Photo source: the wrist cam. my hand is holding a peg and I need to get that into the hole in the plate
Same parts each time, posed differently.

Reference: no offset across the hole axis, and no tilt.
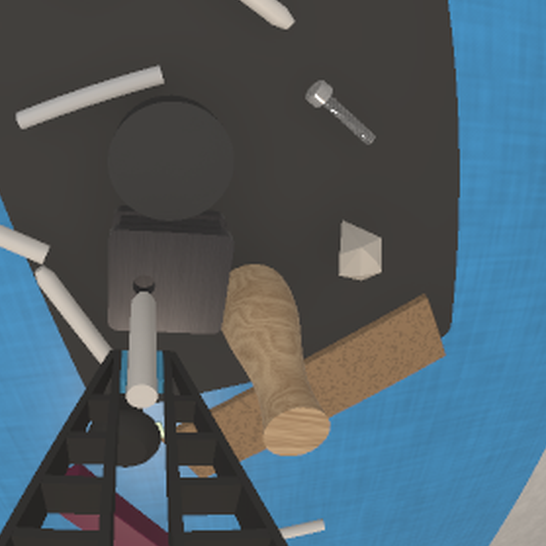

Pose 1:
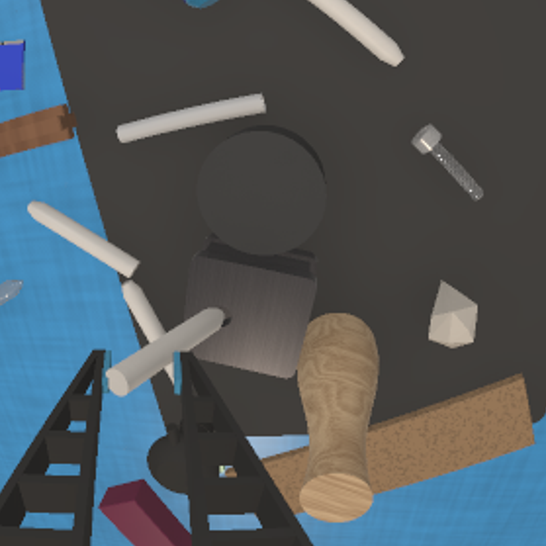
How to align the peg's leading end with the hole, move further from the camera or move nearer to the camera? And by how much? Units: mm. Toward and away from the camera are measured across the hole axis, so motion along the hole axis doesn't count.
3.8 mm further
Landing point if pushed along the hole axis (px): (221,308)

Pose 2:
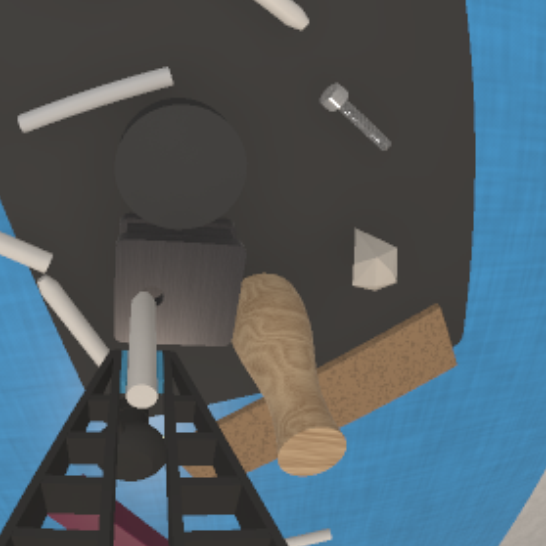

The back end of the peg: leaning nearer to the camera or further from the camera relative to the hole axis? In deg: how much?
0°
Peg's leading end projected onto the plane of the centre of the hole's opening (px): (143,296)

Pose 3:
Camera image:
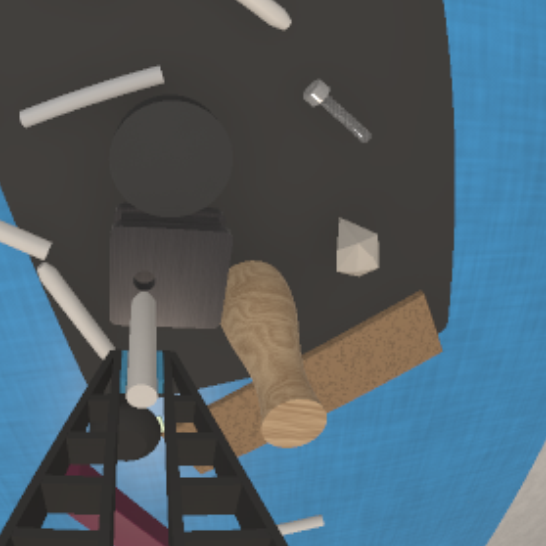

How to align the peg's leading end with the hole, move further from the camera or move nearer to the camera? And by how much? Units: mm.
0.1 mm further

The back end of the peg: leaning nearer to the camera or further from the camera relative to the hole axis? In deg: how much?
0°
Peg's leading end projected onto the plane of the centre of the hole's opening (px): (144,280)

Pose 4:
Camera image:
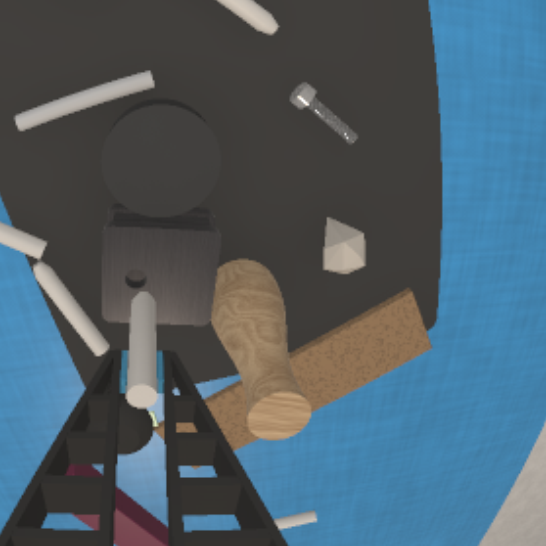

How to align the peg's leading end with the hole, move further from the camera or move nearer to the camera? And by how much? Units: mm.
2.8 mm further

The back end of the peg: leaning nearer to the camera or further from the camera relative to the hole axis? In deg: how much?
0°
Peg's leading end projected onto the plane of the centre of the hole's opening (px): (144,273)

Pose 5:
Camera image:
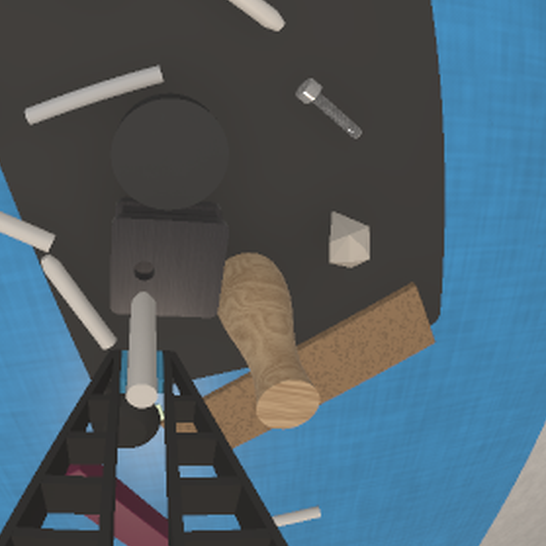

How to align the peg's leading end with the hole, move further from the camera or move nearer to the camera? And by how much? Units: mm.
0.0 mm

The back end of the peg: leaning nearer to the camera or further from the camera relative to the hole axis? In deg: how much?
0°
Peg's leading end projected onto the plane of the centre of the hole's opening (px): (144,270)

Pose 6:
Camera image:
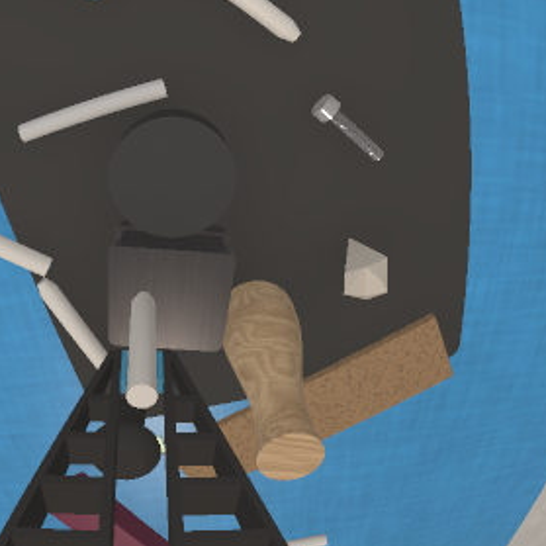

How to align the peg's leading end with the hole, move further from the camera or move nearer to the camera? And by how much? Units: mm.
5.2 mm further
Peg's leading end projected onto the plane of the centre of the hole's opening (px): (144,291)

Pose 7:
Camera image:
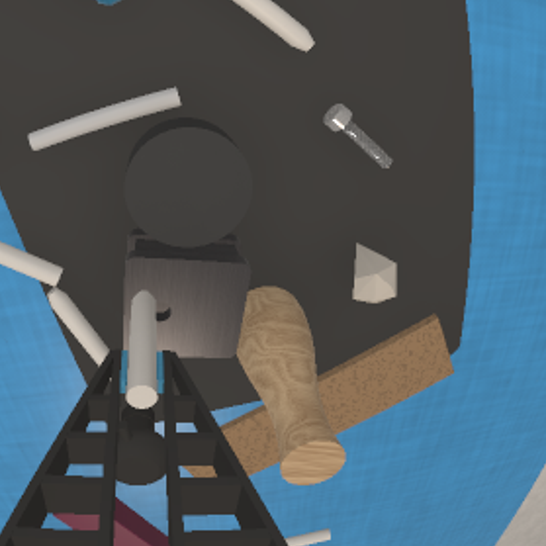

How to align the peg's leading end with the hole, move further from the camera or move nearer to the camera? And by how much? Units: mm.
9.3 mm further

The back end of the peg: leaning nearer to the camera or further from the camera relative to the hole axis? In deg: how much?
0°
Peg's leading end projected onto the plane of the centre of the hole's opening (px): (144,292)
